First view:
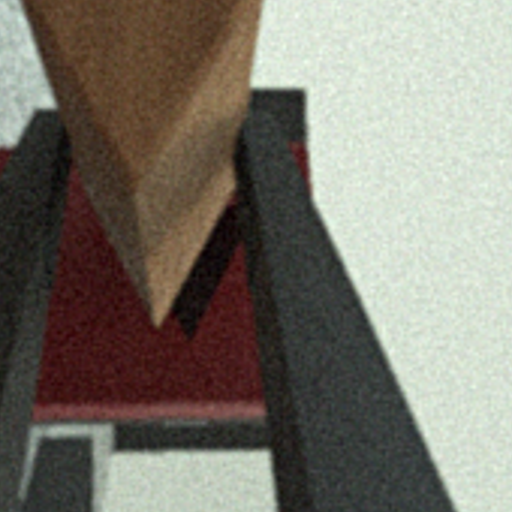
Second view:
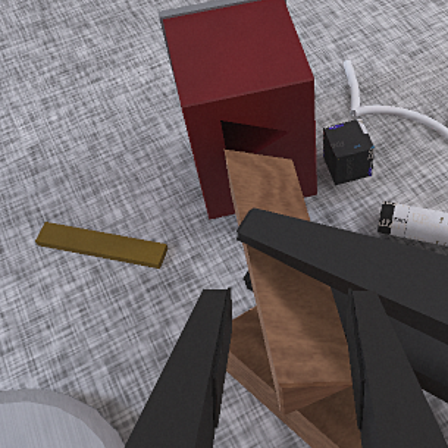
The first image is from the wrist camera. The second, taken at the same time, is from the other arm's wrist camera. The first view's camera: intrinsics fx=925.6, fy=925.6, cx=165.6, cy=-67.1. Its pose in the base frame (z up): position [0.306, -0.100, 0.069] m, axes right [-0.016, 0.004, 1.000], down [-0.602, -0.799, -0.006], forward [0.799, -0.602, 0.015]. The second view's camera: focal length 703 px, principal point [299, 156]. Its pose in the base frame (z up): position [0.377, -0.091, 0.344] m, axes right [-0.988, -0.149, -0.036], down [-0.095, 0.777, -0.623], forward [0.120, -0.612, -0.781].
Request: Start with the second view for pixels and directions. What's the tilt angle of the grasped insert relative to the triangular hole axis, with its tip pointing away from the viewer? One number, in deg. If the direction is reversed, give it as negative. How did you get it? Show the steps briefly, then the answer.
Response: Tip at [249, 166]
50 mm back along its center line: [270, 252]
If it were straight, that would be at [271, 250]
The difference has a component of 1.5 px away from the viewer
At about 1.14 px/mm, that's 1.5 / 1.14 = 1.3 mm
Its rear end leans asin(1.3 / 50) = 1° that way, so its tip points toward the viewer
Answer: -1
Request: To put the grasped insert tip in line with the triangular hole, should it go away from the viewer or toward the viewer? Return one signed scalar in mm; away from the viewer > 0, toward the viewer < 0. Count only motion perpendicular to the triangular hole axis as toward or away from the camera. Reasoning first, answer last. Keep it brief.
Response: Tip at [249, 166], triangular hole at [247, 141]
Gap along the axis ≈ 10.0 mm
Pushed straight in, it lands at [244, 151]
Its miss has a component of 9.3 px away from the viewer
Scale that way ≈ 1.28 px/mm
Offset = 9.3 / 1.28 = 7.3 mm
Answer: -7.3
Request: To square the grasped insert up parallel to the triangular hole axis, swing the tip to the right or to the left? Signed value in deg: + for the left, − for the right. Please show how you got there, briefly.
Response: Tip at [249, 166]
50 mm back along its center line: [270, 252]
If it were straight, that would be at [271, 250]
The difference has a component of 1.6 px to the left
At about 2.22 px/mm, that's 1.6 / 2.22 = 0.7 mm
Its rear end leans asin(0.7 / 50) = 1° that way, so its tip points to the right
Answer: 1
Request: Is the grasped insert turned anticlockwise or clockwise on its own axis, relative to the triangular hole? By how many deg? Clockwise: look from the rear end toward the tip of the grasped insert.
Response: Clockwise, 1°
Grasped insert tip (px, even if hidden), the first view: [158, 233]
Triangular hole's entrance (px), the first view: [187, 249]
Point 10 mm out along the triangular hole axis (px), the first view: [188, 240]
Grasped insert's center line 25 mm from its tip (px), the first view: [155, 207]
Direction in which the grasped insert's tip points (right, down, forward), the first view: [0.02, 0.51, 0.86]
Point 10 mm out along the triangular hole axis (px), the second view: [251, 156]
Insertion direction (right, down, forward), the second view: [-0.25, -0.75, 0.61]
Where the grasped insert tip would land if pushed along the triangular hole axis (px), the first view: [158, 242]
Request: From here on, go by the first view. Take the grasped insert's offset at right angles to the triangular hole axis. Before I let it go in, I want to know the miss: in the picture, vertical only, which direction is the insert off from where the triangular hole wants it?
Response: Up
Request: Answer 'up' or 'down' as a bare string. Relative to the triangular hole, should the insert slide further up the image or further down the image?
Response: down
